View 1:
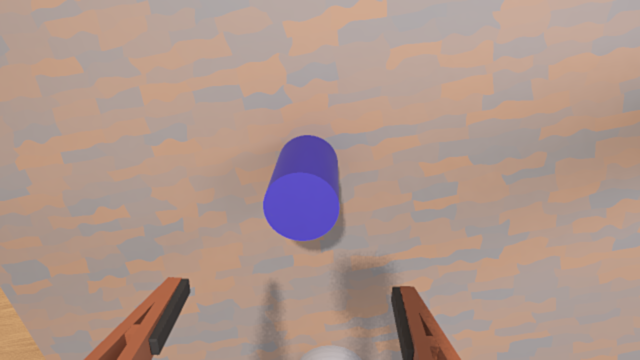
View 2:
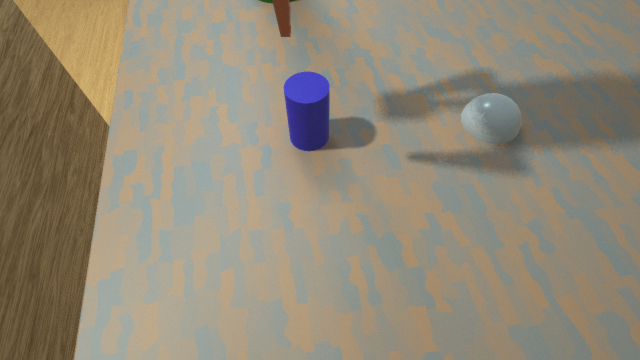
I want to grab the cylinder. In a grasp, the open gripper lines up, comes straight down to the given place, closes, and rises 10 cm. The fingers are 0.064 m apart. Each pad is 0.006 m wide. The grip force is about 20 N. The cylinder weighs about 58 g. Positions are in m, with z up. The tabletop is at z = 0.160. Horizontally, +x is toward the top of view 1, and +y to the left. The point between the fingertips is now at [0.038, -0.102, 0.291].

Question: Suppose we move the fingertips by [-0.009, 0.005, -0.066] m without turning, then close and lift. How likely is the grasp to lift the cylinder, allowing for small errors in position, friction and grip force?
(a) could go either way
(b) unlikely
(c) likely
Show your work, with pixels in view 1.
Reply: Open fingertips: [227, 213] and [362, 217]
Their height above the table: 0.065 m
Way in: clear.
Between the pads: nothing. They close 0.005 m short of it.
Answer: b

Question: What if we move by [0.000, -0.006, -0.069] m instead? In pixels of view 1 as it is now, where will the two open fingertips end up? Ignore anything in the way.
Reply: [248, 194] and [384, 198]

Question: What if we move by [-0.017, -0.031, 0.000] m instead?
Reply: [289, 329] and [482, 337]

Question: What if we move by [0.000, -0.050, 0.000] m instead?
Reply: [346, 287] and [550, 295]

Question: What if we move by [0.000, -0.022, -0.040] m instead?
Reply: [274, 223] and [432, 229]
